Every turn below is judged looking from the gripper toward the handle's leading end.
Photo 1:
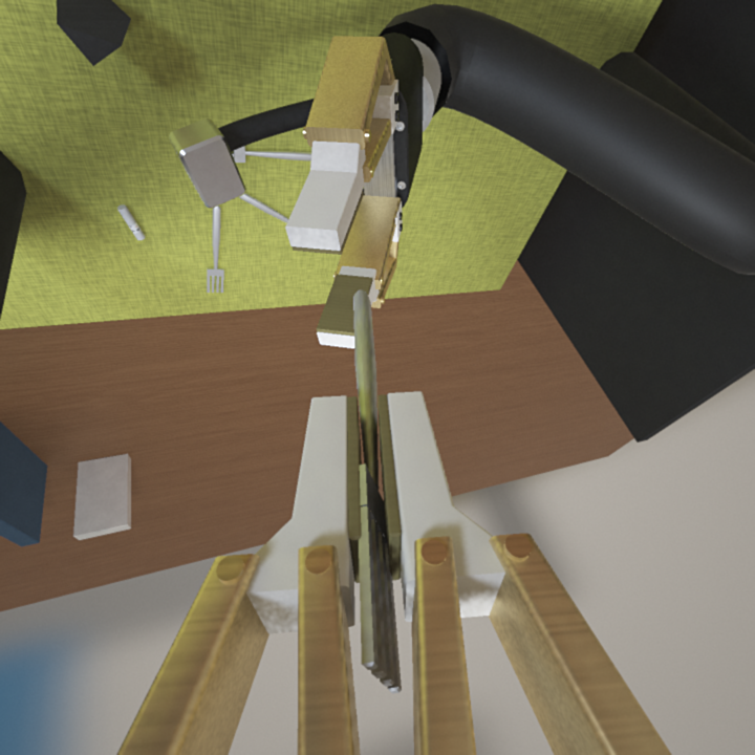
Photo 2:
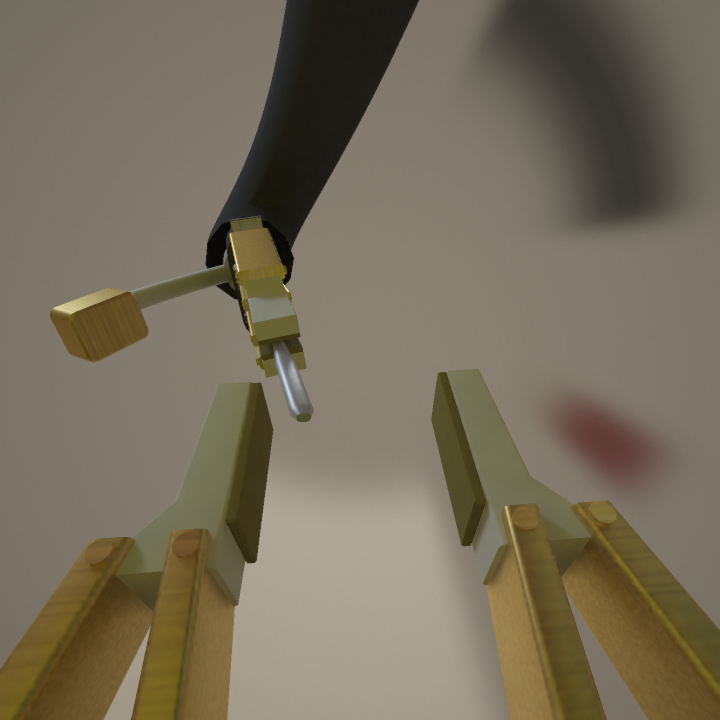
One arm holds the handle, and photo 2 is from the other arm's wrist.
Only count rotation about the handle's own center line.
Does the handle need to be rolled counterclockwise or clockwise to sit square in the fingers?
clockwise
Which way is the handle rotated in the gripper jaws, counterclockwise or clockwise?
counterclockwise
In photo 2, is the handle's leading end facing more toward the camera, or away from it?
toward
